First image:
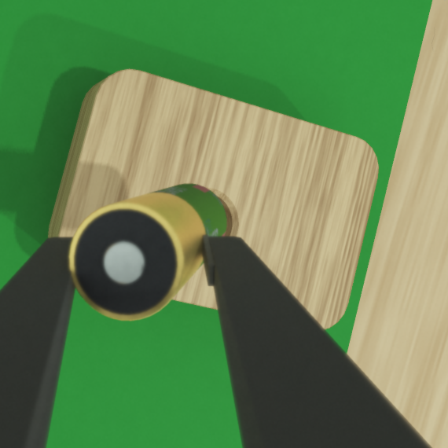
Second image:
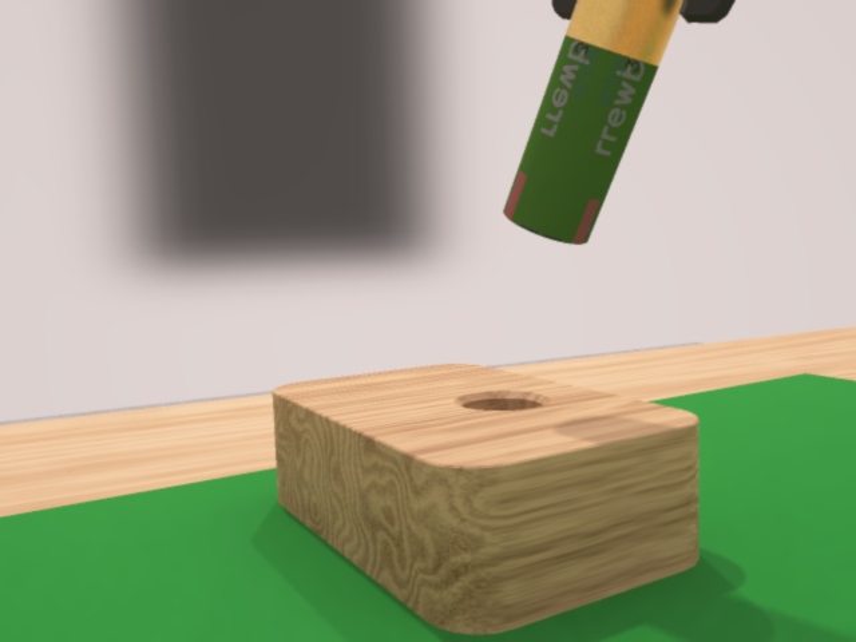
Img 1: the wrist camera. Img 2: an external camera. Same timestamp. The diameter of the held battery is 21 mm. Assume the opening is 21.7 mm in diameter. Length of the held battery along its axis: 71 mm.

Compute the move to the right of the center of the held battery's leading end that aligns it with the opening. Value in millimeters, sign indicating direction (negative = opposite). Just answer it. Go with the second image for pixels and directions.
-11.5

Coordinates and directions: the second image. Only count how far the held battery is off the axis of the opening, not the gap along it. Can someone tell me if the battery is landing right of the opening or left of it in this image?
It's landing right of it.

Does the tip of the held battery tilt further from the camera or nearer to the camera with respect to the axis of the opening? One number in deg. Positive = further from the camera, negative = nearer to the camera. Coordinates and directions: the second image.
16

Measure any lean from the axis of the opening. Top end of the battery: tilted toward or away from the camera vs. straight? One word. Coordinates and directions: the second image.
toward

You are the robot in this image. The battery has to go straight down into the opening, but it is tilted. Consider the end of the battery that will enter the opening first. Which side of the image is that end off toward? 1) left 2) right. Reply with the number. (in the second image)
1

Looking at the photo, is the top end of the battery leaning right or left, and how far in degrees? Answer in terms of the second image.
Right, 21°

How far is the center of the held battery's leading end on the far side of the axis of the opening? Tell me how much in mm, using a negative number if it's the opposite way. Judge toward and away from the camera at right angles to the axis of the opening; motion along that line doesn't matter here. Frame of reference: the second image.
-15.7

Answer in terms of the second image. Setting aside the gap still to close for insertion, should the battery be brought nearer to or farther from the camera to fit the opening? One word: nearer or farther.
farther
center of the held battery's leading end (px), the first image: (189, 221)
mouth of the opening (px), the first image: (204, 224)
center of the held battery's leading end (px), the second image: (545, 226)
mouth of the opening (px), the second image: (501, 400)
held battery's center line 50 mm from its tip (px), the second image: (628, 6)
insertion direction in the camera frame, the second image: [0.03, 0.99, 0.11]
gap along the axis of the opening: 44.4 mm
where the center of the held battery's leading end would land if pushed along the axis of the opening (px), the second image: (548, 413)
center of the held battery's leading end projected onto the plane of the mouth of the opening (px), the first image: (151, 209)

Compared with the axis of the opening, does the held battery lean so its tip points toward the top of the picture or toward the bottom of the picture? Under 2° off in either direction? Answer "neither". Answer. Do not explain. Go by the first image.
up

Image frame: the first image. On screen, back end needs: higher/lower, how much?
Higher, 8°
